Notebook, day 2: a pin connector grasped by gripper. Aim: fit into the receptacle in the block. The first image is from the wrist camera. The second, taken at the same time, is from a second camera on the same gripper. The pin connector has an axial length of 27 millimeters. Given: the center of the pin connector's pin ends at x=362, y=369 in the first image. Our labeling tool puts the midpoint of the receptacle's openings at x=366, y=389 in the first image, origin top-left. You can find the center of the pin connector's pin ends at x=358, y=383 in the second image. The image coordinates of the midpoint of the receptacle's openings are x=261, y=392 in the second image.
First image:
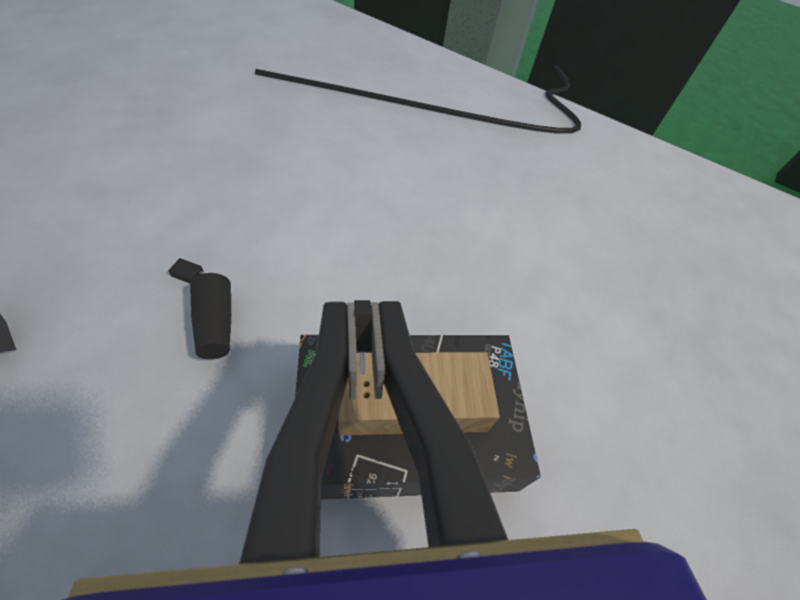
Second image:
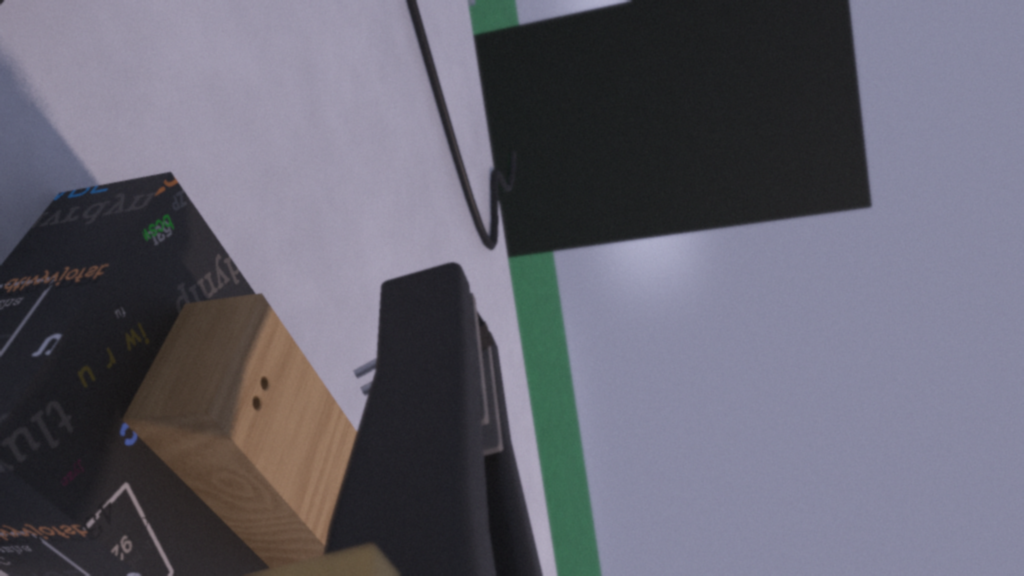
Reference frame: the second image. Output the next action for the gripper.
Swing the pin connector's tail end 23° down in the image and 21° toward the camera, pivoting on its tip. Shift the pin connector 3.1 mm away from the camera. Then guide it straight in.
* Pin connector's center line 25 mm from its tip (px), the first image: x=362, y=310
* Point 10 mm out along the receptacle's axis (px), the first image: x=367, y=379
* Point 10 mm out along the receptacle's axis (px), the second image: x=304, y=388
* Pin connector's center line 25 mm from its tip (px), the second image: x=472, y=320
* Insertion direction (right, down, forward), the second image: [-0.96, 0.12, 0.27]
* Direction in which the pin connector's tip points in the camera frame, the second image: [-0.87, 0.48, -0.12]
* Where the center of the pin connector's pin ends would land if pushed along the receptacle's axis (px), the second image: x=252, y=393
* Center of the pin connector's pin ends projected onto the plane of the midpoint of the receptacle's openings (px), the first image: x=360, y=394
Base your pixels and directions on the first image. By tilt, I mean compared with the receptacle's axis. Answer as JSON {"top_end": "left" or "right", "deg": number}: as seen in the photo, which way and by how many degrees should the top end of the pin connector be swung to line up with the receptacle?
{"top_end": "right", "deg": 3}
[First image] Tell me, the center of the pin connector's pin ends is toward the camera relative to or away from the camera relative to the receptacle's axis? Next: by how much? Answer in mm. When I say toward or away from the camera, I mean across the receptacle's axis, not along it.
Toward, 2.3 mm
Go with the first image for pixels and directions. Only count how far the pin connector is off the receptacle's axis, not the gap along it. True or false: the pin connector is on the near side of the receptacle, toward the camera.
True
